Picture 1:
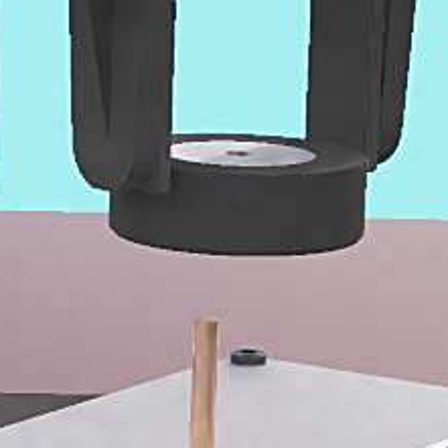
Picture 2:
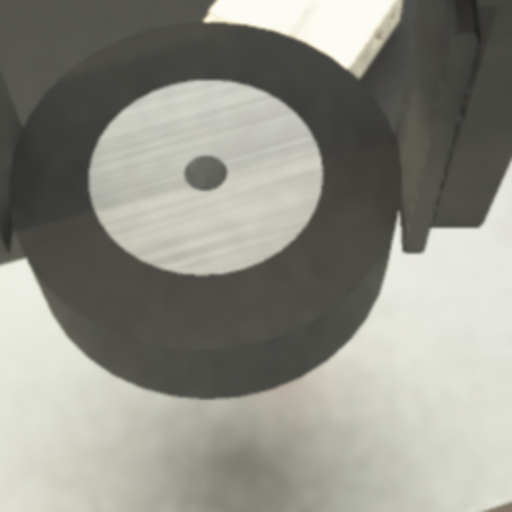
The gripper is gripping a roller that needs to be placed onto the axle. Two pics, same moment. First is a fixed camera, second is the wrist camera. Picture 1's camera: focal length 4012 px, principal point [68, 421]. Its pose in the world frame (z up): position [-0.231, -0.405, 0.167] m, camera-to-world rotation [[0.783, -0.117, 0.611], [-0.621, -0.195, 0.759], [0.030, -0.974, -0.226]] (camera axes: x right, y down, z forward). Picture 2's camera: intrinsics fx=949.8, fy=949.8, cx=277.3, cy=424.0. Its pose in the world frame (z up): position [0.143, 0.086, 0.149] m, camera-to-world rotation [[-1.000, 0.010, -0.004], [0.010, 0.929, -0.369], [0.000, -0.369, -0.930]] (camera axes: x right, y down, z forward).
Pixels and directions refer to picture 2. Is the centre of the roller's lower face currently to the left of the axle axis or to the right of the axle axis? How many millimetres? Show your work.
Lower end at [213, 241], axle at [296, 256]
Gap along the axis ≈ 10.9 mm
Pushed straight on, it lands at [219, 292]
Its miss has a component of 78.2 px to the left
Scale that way ≈ 8.46 px/mm
Offset = 78.2 / 8.46 = 9.2 mm
=> left, 9.2 mm

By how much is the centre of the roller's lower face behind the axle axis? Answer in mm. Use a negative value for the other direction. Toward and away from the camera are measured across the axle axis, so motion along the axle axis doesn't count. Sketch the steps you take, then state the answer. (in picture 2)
Picture 2: lower end at [213, 241], axle at [296, 256]
Picture 1: lower end at [235, 233], axle at [206, 318]
Let g be the gap along the axis, d the offset away from picture 2's camera, and s the offset to the right in picture 2
s ≈ -9.3 mm
In picture 2 it looks 1.3 mm out along the axis: 0.53 g + 0.85 d + 0.07 s = 1.3
In picture 1 it looks 12.6 mm out along the axis: 0.98 g - 0.15 d - 0.13 s = 12.6
Solving: g = 10.9 mm, d = -4.5 mm
=> -4.5

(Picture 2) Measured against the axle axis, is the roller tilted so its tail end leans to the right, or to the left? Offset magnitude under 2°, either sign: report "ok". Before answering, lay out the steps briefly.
Lower end at [213, 241]
10 mm back along its center line: [207, 185]
If it were straight, that would be at [207, 185]
The difference has a component of 0.0 px to the left
At about 10.33 px/mm, that's 0.0 / 10.33 = 0.0 mm
Its tail end leans asin(0.0 / 10) = 0° that way
=> ok

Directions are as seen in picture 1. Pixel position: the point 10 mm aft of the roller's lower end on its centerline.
[238, 166]

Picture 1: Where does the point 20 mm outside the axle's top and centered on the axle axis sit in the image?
[211, 182]

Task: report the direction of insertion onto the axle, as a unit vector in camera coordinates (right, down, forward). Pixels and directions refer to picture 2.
[0.00, 0.37, 0.93]

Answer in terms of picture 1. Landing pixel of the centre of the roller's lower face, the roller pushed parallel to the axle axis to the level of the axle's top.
[232, 306]

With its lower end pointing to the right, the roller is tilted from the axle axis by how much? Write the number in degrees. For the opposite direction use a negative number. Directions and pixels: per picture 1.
0
